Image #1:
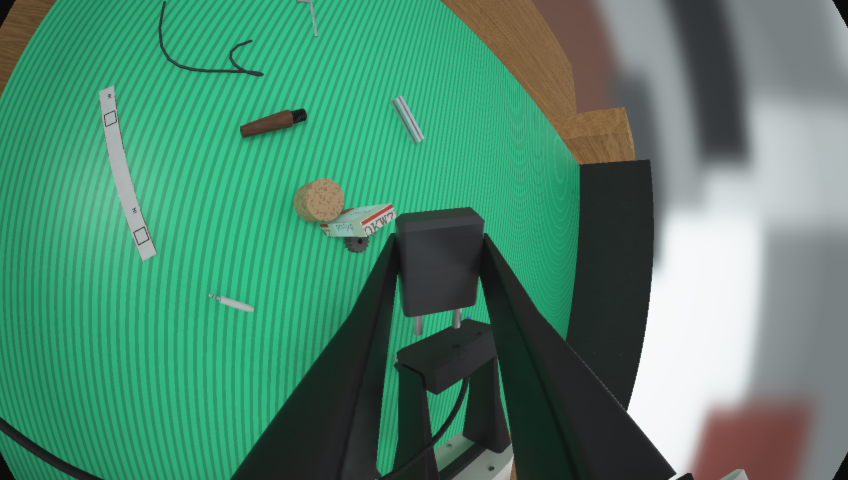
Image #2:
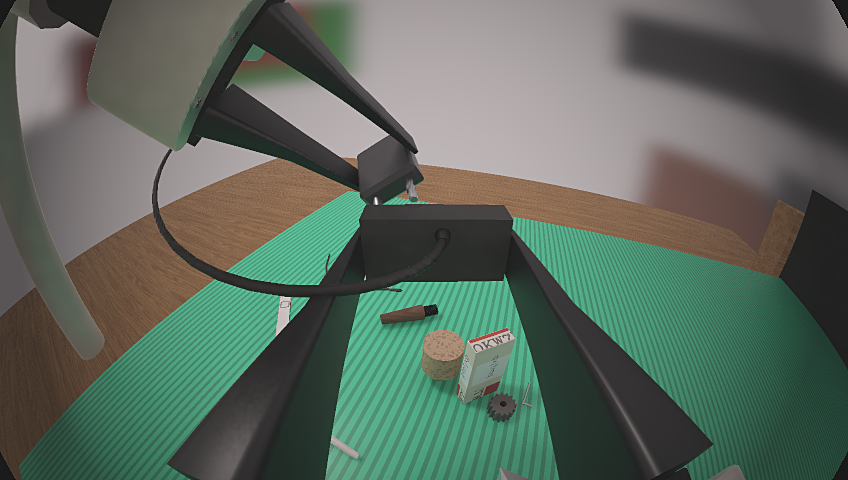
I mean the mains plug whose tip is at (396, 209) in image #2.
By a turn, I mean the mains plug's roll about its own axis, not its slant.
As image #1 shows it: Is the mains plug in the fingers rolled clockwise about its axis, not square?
No
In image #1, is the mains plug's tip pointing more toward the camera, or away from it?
Away
